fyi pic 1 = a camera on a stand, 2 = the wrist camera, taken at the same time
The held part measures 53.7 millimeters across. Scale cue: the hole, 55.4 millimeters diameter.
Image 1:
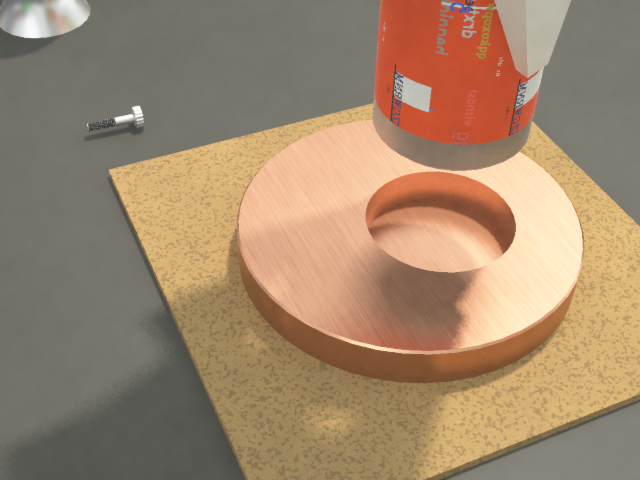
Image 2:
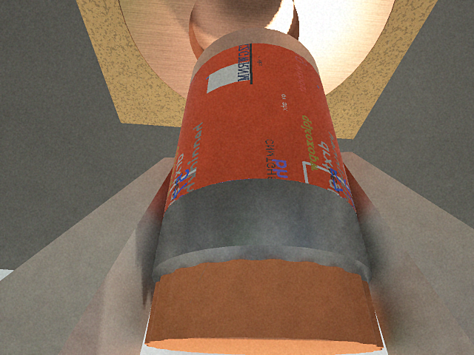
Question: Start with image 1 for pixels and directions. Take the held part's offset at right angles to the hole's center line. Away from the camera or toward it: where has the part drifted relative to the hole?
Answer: Away from it
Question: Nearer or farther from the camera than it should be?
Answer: farther
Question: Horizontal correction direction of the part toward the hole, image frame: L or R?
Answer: R
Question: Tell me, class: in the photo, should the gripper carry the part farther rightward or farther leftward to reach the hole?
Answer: It should carry it farther rightward.
